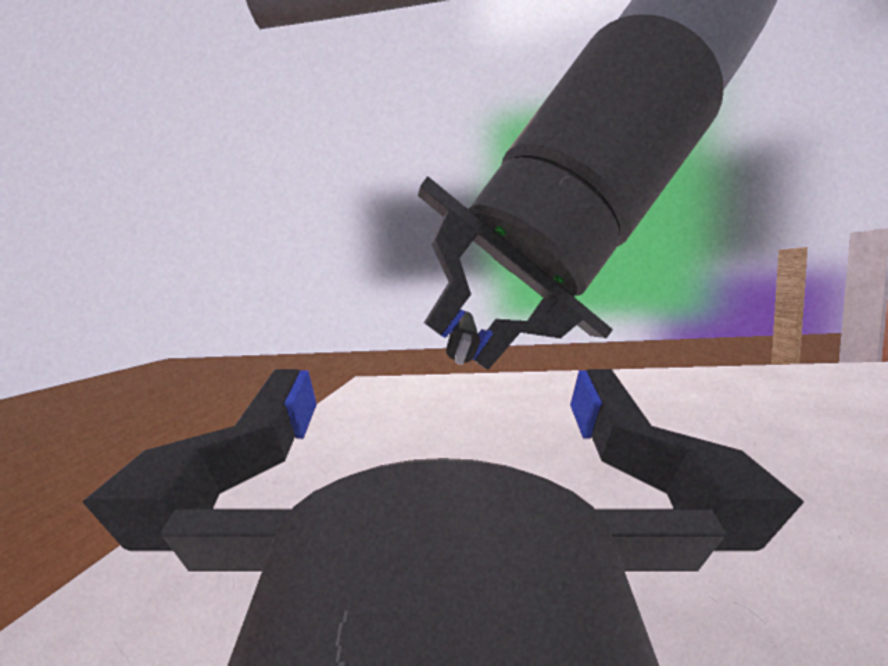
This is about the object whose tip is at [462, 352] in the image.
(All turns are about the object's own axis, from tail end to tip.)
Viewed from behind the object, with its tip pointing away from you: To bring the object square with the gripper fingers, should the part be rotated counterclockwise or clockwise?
Counterclockwise

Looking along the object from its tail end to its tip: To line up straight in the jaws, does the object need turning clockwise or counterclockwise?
Counterclockwise

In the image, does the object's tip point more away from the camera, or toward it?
Toward

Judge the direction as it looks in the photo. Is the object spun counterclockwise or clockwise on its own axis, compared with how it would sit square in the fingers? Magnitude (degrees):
20 degrees counterclockwise
